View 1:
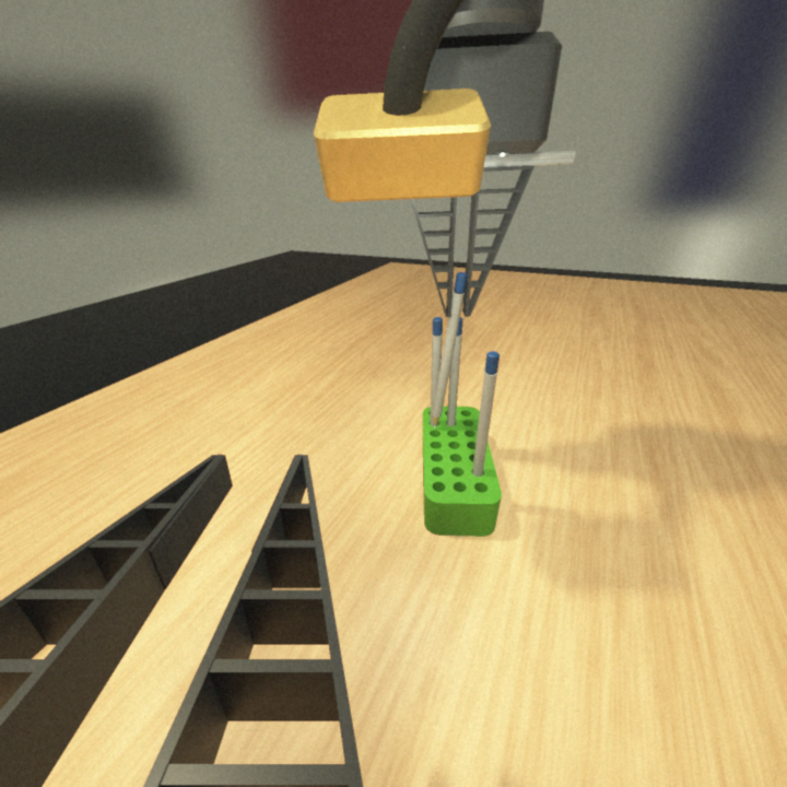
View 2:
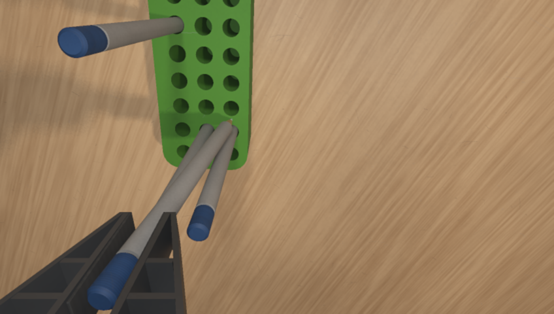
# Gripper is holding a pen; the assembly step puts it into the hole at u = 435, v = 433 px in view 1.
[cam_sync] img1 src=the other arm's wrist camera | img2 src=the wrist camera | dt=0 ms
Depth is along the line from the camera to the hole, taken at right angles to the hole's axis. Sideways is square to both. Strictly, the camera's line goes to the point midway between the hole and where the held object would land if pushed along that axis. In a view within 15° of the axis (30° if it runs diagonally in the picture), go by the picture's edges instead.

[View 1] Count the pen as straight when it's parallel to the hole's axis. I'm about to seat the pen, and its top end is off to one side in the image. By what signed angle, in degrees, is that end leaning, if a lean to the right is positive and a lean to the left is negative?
6.6°

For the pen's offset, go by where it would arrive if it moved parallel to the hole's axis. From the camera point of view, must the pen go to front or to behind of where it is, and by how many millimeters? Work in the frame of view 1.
To front, 6.4 mm
